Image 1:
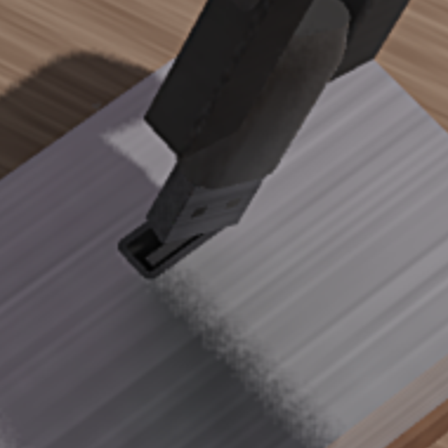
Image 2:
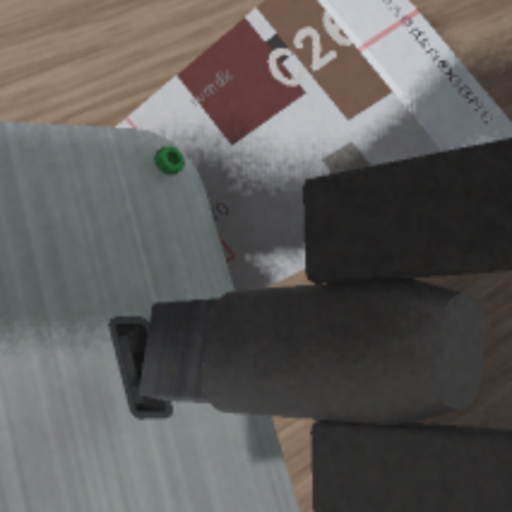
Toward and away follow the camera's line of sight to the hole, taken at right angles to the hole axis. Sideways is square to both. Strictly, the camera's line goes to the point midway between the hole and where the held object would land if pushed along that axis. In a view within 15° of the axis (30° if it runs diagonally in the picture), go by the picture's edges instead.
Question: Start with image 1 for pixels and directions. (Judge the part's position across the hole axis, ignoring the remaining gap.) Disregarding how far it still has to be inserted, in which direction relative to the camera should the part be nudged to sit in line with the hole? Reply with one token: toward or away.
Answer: away
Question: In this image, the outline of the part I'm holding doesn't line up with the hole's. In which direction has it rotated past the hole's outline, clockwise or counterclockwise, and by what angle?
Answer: Clockwise, 12°.
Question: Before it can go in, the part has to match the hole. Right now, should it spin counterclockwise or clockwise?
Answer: counterclockwise
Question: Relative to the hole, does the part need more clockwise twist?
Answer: No.
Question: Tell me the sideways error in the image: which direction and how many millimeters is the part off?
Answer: Right, 1.9 mm
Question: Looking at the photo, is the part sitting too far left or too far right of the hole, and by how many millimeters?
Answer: Too far right, 1.9 mm
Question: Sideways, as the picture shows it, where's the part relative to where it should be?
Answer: Too far right
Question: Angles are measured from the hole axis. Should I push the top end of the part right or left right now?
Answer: Left
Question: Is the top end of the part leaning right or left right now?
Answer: Right
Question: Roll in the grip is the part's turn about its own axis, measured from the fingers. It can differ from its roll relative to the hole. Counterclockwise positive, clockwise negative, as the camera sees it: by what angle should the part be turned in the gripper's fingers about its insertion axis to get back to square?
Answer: 12°
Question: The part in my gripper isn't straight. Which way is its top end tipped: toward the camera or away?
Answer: Away from the camera.
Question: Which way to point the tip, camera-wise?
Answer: Away from the camera.
